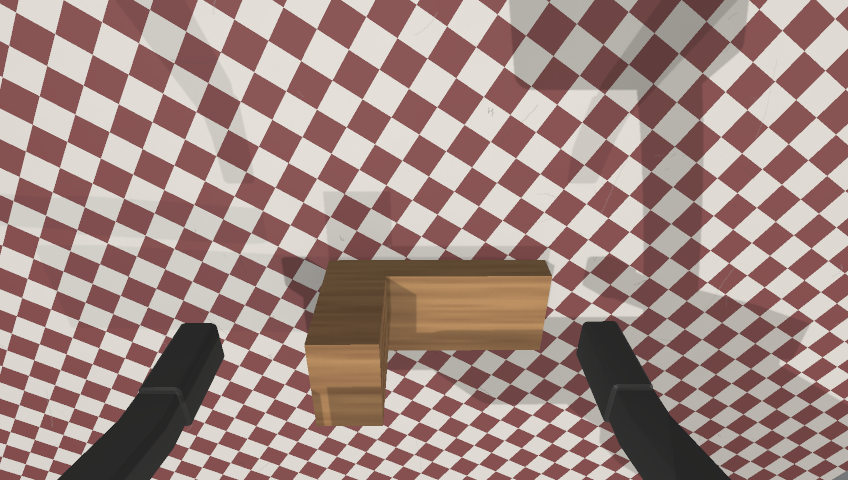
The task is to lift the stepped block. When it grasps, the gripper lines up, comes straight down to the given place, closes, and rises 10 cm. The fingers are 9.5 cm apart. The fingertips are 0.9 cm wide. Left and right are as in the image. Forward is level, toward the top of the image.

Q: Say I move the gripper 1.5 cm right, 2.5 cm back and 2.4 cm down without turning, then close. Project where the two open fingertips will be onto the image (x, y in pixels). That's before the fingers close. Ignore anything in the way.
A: (307, 349) and (590, 347)

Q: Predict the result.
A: It's held firmly, and lifts cleanly.

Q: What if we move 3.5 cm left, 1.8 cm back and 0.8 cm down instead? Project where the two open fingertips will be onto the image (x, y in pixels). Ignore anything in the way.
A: (124, 371) and (444, 369)

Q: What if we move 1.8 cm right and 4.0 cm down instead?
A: (315, 259) and (596, 258)
